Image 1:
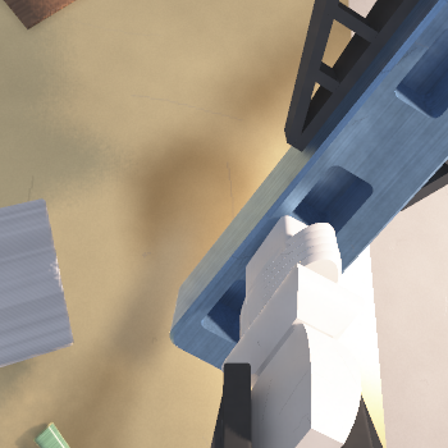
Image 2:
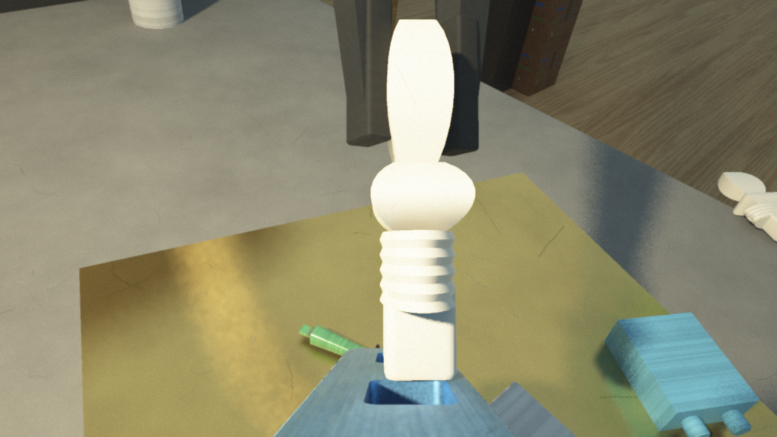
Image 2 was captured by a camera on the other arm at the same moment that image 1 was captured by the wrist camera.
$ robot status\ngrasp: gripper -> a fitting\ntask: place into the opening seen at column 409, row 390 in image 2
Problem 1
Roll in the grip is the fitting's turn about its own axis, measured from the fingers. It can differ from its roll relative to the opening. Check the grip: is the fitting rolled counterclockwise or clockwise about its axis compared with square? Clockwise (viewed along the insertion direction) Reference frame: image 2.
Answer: Clockwise
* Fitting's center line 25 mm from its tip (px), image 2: (416, 231)
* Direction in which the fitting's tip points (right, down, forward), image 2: [0.00, 1.00, -0.05]
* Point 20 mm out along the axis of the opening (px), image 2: (408, 257)
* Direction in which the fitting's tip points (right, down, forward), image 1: [0.00, -0.32, 0.95]
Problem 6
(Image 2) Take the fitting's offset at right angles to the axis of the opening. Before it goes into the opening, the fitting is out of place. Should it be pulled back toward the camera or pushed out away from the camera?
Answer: Pulled back
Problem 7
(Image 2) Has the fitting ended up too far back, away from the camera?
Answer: Yes
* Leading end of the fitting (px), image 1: (283, 251)
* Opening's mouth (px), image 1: (330, 204)
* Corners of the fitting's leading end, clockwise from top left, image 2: (385, 355), (442, 355), (456, 379), (386, 380)
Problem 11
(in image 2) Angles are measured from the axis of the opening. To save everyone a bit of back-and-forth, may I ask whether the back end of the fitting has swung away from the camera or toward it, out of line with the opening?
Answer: Toward
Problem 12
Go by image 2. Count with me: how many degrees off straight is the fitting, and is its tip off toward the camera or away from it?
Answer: 6 degrees, away from the camera.
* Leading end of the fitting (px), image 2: (417, 366)
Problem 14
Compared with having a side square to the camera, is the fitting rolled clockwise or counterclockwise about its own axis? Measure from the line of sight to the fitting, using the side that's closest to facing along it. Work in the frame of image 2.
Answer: Counterclockwise
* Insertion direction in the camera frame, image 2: [0.00, 0.99, -0.15]
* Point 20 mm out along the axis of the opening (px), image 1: (336, 257)
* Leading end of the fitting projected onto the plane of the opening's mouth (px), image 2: (417, 372)
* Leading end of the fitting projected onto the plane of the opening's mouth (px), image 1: (283, 248)
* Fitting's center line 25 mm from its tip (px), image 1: (289, 316)
